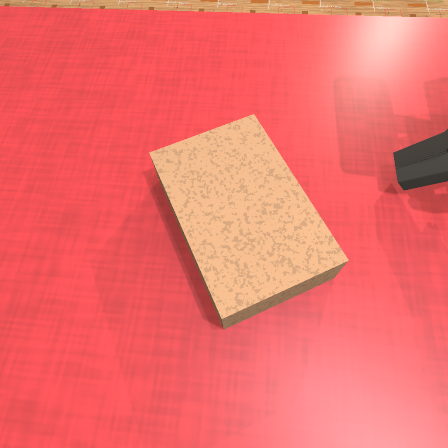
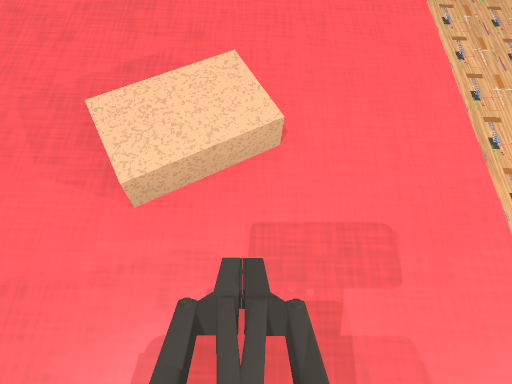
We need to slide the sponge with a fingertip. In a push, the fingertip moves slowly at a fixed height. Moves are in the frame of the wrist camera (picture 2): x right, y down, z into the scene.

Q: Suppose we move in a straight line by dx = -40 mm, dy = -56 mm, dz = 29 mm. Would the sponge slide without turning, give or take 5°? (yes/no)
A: no

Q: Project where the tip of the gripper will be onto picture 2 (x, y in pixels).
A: [175, 157]

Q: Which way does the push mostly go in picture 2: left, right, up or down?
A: up

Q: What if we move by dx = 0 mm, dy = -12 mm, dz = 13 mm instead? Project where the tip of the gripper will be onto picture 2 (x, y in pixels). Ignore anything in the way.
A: [243, 239]
